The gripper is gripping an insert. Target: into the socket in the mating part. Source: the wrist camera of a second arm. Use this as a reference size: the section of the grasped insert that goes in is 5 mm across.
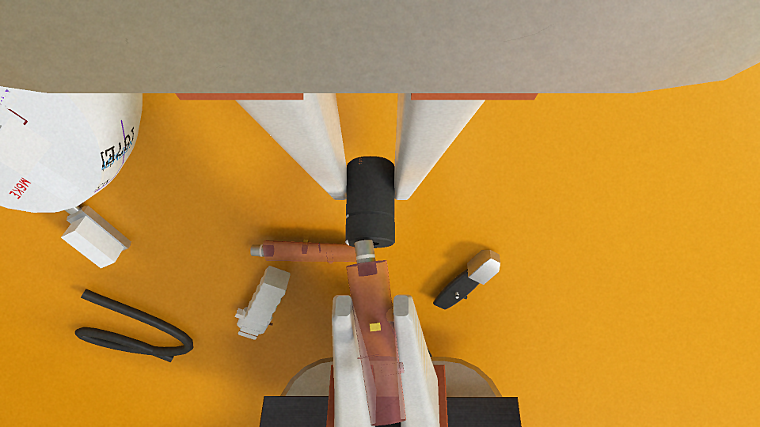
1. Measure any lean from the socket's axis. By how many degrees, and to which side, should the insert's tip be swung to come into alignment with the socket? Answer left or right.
8 degrees, right
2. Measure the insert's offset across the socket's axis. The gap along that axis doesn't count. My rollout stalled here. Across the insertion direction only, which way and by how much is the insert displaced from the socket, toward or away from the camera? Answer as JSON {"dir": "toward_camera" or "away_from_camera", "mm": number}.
{"dir": "toward_camera", "mm": 6.8}
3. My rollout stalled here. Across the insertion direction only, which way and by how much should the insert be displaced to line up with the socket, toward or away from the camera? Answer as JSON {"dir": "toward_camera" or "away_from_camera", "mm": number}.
{"dir": "away_from_camera", "mm": 6.8}
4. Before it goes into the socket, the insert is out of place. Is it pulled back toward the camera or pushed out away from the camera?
Pulled back
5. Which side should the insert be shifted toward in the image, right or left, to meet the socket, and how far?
Right, 1.8 mm
